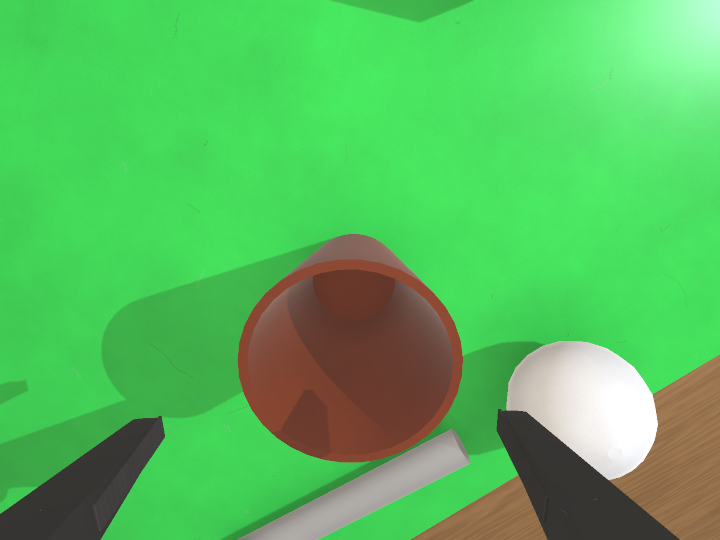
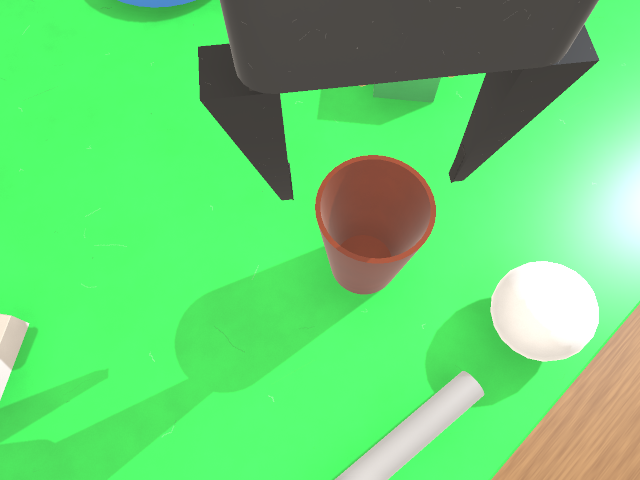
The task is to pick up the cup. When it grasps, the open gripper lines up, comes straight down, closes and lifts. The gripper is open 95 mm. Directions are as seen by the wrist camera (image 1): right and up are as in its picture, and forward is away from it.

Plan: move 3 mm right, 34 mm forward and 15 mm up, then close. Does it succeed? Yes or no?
Yes
